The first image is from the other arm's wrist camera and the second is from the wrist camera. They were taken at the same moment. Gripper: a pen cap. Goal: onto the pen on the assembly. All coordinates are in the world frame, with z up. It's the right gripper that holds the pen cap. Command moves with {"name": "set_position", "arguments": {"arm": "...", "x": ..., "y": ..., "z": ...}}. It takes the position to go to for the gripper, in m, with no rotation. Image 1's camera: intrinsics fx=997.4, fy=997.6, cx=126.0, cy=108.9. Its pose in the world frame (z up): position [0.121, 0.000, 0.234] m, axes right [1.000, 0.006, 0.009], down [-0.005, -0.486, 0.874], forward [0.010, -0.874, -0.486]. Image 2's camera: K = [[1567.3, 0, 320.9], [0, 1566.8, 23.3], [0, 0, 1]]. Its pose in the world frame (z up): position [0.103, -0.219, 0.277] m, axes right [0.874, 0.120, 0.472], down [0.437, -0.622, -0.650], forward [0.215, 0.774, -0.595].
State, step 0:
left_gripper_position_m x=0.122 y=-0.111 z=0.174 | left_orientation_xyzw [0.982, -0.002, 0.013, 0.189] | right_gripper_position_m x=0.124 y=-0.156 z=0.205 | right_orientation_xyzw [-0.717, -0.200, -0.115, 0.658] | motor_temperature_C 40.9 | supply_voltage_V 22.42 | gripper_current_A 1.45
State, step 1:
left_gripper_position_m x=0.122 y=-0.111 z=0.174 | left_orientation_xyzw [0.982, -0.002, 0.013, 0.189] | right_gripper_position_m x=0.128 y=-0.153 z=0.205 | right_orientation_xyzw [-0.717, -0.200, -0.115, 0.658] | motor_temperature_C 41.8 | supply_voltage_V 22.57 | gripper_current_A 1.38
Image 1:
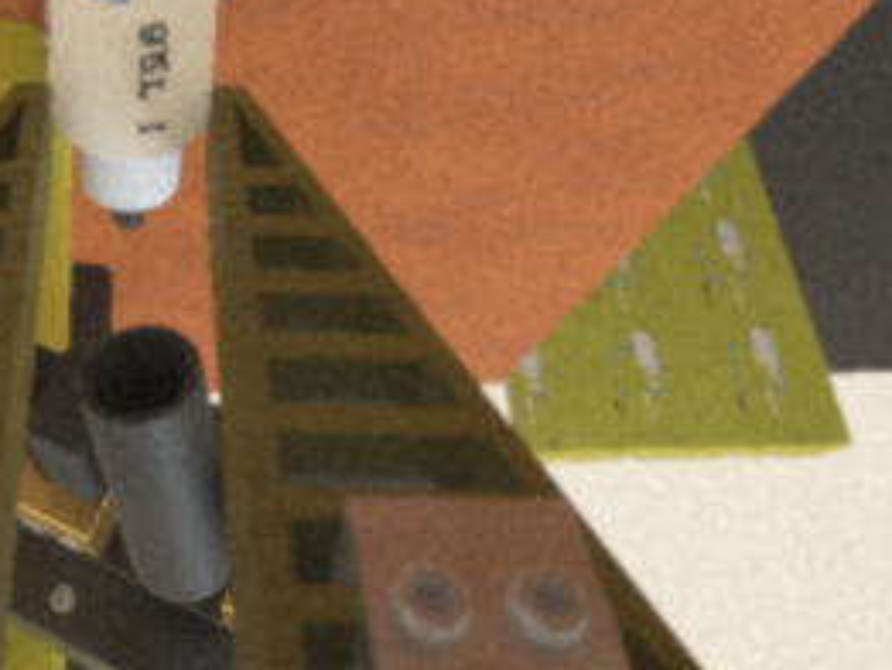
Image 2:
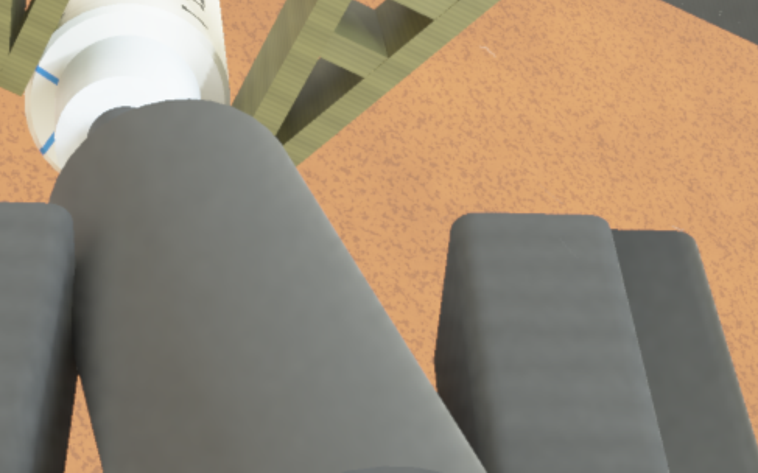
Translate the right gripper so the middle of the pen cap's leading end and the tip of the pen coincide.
{"name": "set_position", "arguments": {"arm": "right", "x": 0.127, "y": -0.135, "z": 0.189}}

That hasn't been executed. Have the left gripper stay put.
{"name": "set_position", "arguments": {"arm": "left", "x": 0.122, "y": -0.111, "z": 0.174}}
